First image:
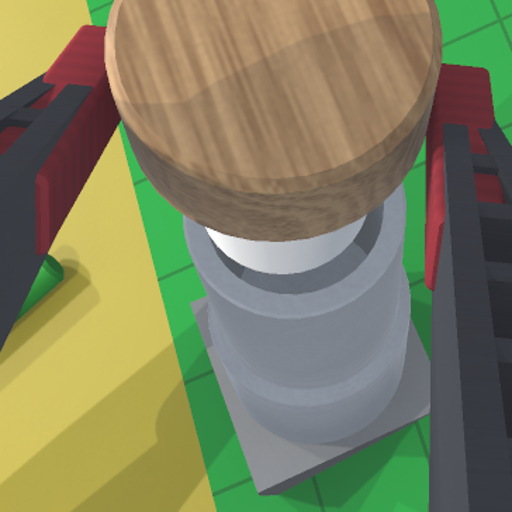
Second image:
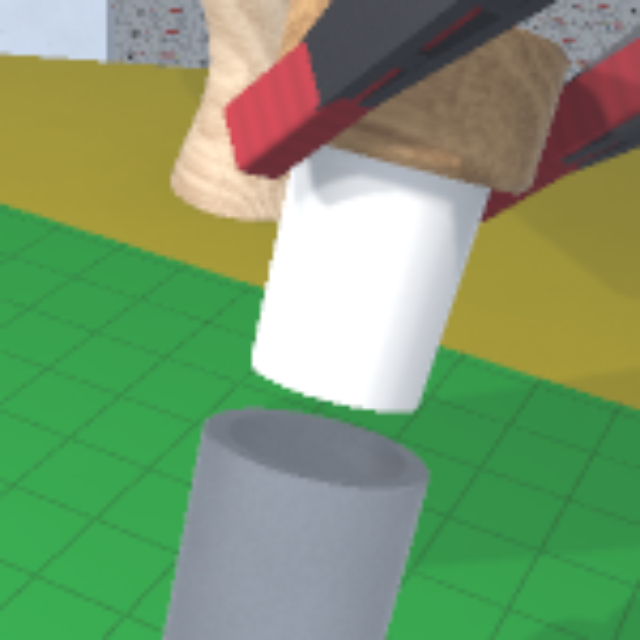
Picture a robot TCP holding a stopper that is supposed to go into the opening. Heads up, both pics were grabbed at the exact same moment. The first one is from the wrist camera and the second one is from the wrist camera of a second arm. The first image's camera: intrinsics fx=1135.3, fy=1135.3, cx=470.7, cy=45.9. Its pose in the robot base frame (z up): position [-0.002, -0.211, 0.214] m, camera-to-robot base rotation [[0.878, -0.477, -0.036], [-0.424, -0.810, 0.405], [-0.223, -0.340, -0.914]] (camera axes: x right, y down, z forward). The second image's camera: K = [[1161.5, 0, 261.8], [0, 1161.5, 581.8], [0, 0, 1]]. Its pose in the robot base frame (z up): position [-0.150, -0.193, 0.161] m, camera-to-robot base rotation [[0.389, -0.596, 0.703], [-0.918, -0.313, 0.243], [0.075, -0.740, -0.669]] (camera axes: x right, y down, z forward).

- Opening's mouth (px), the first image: (295, 208)
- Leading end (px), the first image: (285, 191)
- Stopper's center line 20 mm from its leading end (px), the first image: (281, 124)
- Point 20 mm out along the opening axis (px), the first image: (286, 145)
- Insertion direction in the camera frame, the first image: [-0.08, 0.48, 0.87]
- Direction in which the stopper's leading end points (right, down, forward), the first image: [-0.12, 0.47, 0.87]
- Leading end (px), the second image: (334, 383)
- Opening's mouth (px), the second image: (317, 445)
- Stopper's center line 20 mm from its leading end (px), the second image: (380, 212)
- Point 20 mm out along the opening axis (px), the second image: (355, 283)
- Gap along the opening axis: 8.3 mm
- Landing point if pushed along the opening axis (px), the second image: (319, 448)
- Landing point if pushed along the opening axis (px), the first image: (289, 215)

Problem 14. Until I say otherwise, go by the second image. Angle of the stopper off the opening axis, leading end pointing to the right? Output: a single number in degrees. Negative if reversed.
-2

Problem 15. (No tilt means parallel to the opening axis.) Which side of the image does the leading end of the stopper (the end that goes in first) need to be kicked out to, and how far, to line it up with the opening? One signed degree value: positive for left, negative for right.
-2°

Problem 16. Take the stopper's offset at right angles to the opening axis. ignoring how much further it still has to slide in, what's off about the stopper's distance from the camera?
it's too close

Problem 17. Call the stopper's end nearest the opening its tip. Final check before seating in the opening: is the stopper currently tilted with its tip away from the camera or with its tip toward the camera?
It is tilted with its tip 2° toward the camera.

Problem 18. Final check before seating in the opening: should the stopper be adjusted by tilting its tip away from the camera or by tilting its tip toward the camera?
It should be adjusted by tilting its tip 2° away from the camera.
